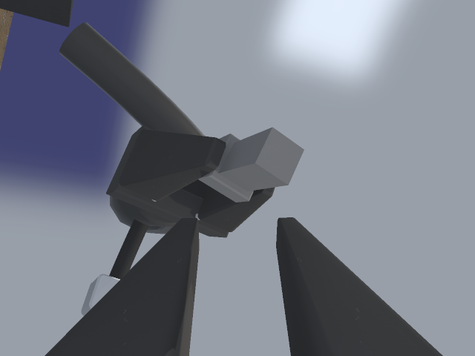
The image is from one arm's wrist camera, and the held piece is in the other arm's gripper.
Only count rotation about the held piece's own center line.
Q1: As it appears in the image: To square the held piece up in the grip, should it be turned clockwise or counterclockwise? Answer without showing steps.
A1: counterclockwise
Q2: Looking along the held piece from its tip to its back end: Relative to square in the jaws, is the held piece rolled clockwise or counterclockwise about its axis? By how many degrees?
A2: 6° clockwise
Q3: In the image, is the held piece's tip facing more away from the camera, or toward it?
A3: toward
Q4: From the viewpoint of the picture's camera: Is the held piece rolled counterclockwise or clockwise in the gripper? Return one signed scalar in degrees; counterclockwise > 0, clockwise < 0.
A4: -6
